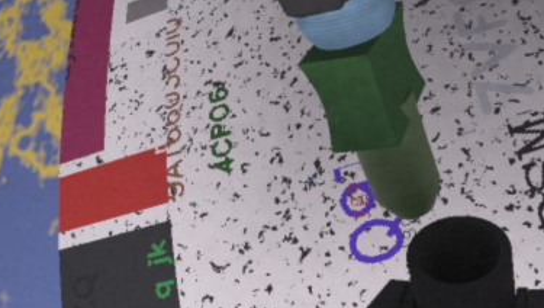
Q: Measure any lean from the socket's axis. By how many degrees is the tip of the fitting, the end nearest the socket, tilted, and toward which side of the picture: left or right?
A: 9° to the right

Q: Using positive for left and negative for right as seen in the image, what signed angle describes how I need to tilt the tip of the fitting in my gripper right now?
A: 9°

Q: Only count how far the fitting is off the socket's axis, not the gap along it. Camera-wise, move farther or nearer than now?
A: Nearer

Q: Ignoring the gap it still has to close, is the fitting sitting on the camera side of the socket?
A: No

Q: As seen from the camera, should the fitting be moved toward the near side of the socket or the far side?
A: near

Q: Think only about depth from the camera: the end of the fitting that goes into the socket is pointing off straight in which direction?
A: Toward the camera

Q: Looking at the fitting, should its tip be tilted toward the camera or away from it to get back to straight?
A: away

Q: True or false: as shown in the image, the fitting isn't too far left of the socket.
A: False

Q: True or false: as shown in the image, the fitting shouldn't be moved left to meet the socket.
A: True
